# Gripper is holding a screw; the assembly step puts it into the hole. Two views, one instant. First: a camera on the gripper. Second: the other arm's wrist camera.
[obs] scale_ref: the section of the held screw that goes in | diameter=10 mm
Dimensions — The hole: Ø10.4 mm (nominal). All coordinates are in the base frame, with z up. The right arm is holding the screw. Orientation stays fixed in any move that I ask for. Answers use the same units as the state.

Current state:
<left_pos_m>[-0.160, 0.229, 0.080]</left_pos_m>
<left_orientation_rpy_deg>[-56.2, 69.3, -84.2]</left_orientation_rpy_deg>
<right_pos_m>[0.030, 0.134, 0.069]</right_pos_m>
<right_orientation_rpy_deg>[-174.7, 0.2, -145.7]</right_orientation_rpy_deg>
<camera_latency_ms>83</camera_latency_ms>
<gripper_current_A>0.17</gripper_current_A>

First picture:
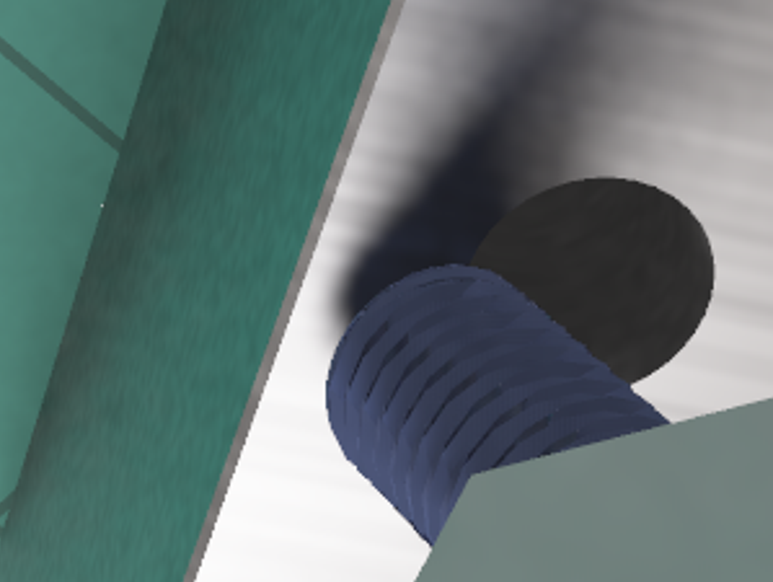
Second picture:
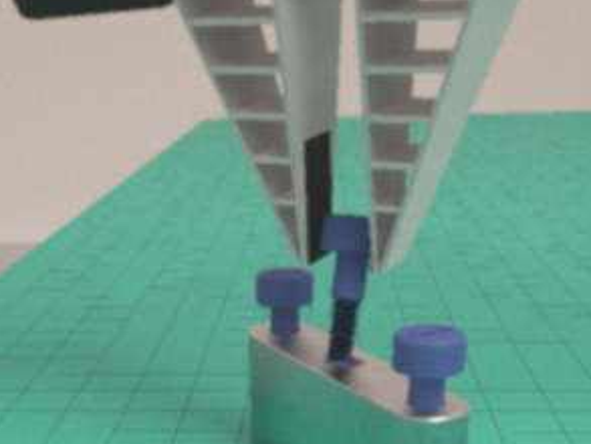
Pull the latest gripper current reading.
0.17 A
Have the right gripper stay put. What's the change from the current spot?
[0.000, 0.000, 0.000]
